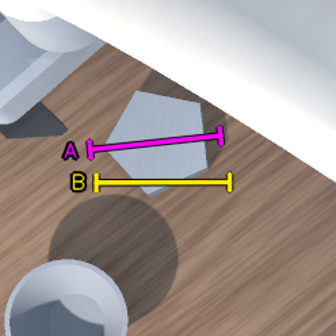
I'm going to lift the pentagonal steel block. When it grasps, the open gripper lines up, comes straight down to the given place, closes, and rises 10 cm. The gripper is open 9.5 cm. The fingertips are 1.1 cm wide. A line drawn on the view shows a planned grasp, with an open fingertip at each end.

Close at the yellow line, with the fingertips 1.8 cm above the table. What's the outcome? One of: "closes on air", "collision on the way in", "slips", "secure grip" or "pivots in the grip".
closes on air
